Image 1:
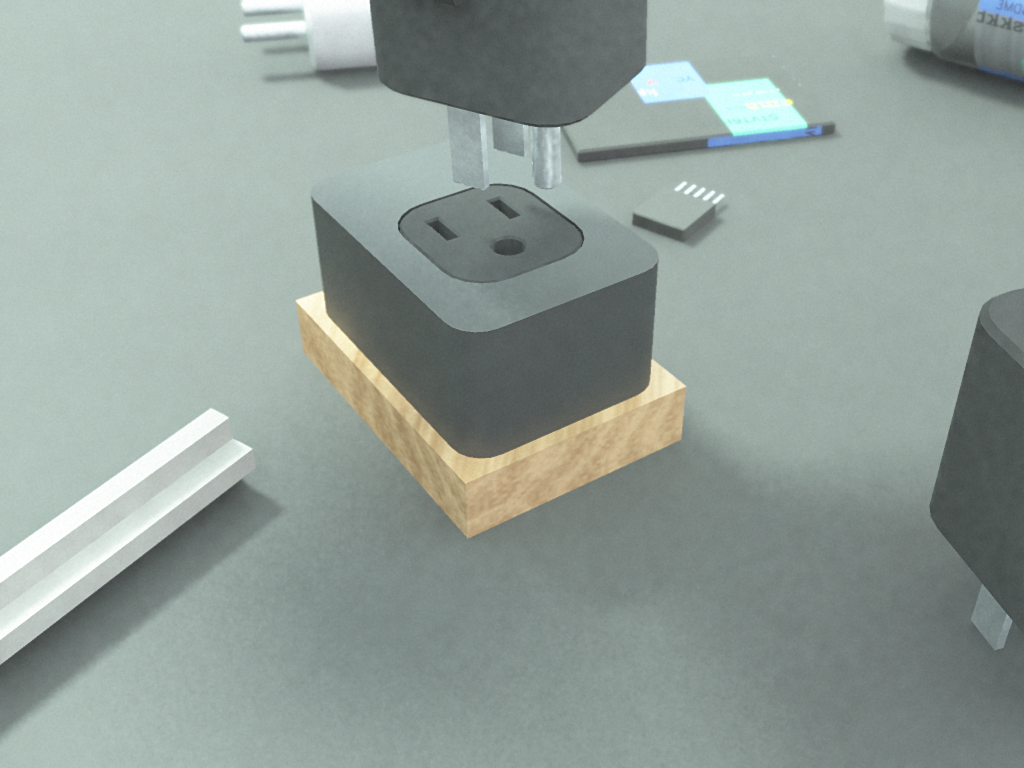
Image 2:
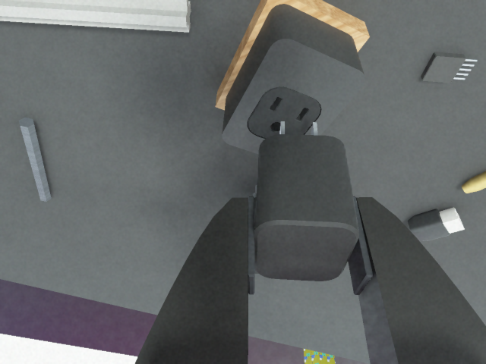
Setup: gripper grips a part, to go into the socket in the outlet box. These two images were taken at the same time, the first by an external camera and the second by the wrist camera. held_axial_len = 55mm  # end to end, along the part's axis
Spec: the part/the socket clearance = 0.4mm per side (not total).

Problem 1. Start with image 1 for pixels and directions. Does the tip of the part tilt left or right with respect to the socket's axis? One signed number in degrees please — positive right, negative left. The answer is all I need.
+2
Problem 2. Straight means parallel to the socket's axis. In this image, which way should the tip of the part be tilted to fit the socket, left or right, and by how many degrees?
Left, 2 degrees
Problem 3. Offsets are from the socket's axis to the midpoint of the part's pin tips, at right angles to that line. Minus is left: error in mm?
4.8 mm
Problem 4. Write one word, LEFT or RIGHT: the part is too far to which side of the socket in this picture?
RIGHT
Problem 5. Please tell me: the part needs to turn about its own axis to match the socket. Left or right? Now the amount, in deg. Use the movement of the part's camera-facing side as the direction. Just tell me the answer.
left, 25 degrees
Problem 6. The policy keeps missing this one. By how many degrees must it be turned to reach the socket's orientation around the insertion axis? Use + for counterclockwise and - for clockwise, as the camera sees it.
-25°
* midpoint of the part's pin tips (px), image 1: (517, 175)
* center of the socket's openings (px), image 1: (490, 230)
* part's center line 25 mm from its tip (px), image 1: (510, 34)
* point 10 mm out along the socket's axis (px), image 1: (488, 178)
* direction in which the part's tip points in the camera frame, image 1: [0.05, 0.78, 0.63]
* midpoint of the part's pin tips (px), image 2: (296, 136)
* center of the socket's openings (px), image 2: (283, 118)
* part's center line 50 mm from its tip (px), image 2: (301, 241)
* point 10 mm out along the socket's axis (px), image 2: (284, 134)
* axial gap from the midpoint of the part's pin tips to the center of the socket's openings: 8.6 mm
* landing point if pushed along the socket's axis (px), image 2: (295, 122)
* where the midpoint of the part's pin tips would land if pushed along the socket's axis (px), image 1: (517, 219)
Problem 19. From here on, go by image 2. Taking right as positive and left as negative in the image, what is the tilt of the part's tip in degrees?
2°
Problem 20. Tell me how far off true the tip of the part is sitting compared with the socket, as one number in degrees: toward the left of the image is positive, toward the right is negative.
-2°
